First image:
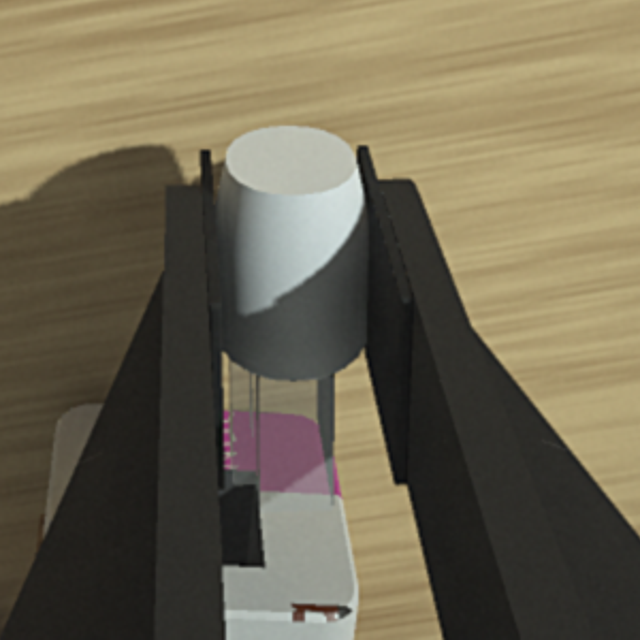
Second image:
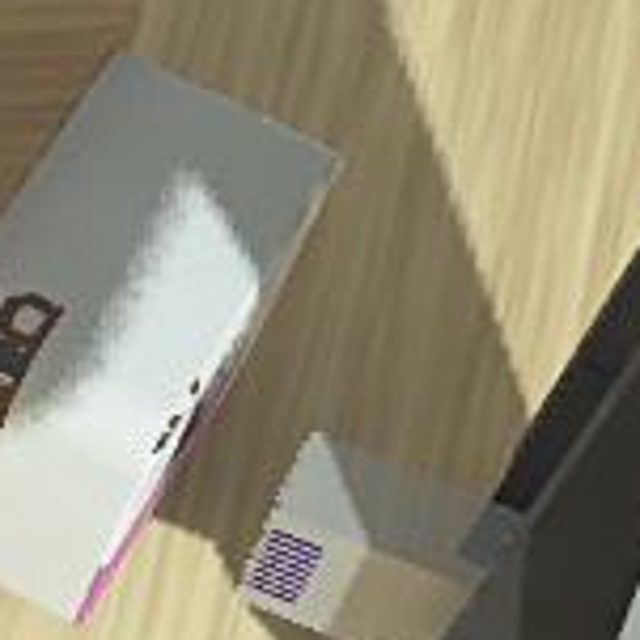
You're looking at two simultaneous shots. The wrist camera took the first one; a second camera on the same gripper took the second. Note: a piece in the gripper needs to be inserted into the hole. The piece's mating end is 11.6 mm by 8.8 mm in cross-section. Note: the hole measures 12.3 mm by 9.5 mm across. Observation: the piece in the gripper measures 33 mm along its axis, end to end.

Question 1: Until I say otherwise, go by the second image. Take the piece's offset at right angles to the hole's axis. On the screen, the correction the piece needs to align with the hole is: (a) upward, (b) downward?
(a) upward
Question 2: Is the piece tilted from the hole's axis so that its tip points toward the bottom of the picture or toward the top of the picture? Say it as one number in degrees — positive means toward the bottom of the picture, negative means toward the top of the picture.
6
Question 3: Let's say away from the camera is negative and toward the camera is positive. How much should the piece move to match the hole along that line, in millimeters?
-5 mm
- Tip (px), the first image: (289, 464)
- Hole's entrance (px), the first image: (223, 515)
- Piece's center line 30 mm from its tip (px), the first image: (290, 188)
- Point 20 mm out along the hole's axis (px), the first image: (239, 339)
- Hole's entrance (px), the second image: (196, 414)
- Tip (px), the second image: (269, 515)
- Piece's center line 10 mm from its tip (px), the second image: (412, 572)
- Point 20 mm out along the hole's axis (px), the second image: (458, 552)
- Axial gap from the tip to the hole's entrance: 8 mm
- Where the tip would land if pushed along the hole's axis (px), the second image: (166, 460)
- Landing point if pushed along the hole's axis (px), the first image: (282, 532)
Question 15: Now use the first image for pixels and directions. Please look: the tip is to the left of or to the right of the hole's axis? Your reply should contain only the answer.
Right
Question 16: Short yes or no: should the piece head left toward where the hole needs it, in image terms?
Yes
